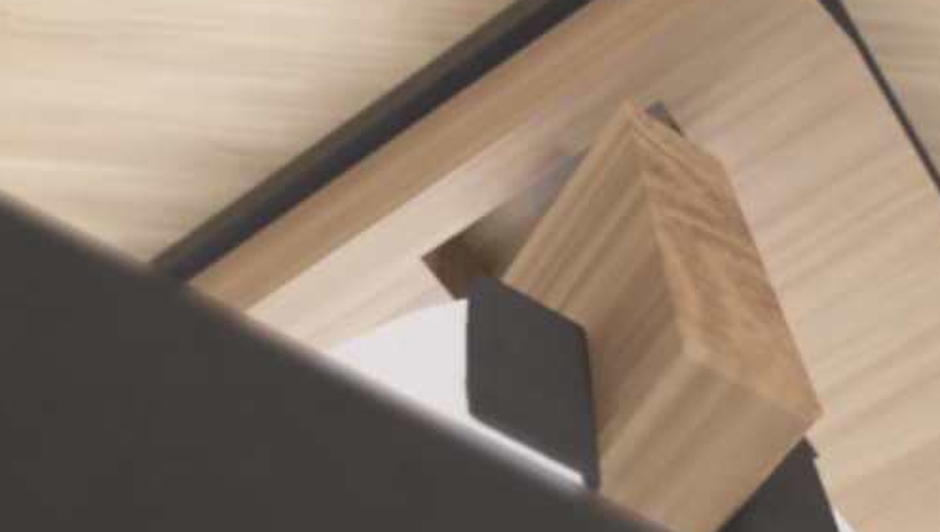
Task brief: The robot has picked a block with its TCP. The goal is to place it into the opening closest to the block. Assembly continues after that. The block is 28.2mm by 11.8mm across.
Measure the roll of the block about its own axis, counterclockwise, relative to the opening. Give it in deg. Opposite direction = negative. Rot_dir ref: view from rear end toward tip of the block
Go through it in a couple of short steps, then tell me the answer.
Across its tip, its midline runs from x=553, y=214 to x=634, y=261
Matched to the opening, that would run from x=567, y=201 to x=620, y=273
So it's rolled about 23° counterclockwise
Answer: 23

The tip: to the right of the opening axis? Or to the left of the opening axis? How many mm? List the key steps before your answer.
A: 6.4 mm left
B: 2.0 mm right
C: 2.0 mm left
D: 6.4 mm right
Tip at x=594, y=238, opening at x=575, y=234
Gap along the axis ≈ 7.6 mm
Pushed straight in, it lands at x=590, y=209
Its miss has a component of 18.1 px right
Scale that way ≈ 9.08 px/mm
Offset = 18.1 / 9.08 = 2.0 mm
Answer: B

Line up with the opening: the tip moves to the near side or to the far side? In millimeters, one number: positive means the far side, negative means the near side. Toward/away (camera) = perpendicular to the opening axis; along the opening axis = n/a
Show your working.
Tip at x=594, y=238, opening at x=575, y=234
Gap along the axis ≈ 7.6 mm
Pushed straight in, it lands at x=590, y=209
Its miss has a component of 23.0 px to the near side
Scale that way ≈ 8.32 px/mm
Offset = 23.0 / 8.32 = 2.8 mm
Answer: 2.8
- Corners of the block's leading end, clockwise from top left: x=625, y=108, x=708, y=159, x=566, y=353, x=487, y=311
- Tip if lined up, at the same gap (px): x=578, y=263
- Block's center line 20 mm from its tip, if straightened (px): x=606, y=331
